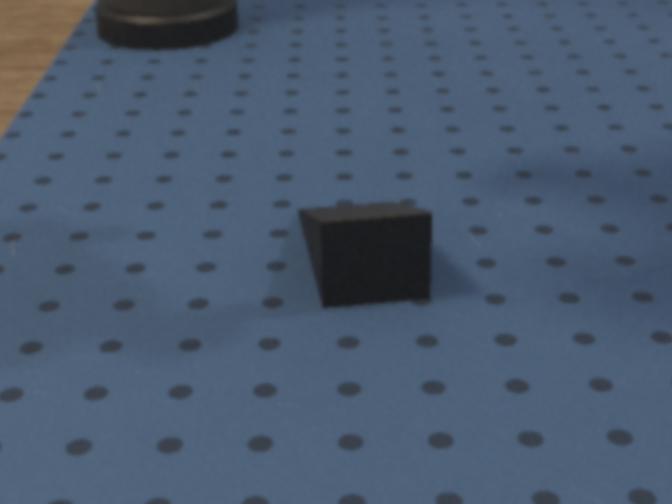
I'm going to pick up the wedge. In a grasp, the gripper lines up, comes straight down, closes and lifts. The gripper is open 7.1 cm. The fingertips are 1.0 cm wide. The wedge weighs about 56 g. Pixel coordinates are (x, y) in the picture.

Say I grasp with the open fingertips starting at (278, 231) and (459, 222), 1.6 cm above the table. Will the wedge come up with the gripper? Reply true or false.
true
